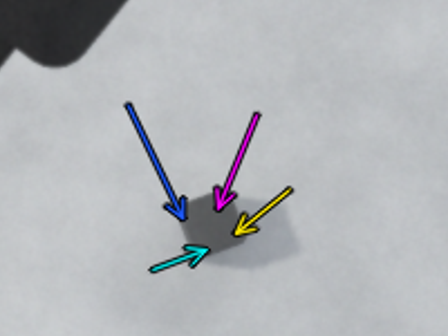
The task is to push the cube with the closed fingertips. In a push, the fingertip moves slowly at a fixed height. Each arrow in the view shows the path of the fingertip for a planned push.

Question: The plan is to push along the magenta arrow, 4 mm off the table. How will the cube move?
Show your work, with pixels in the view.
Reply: The push goes from [257, 114] to [218, 208].
In the view, it goes mostly down.
The center of mass is at [210, 224].
The push's line passes through the center of mass.
Pushing down, through the center of mass, slides it with almost no turn.
Answer: It slides along with almost no turn.
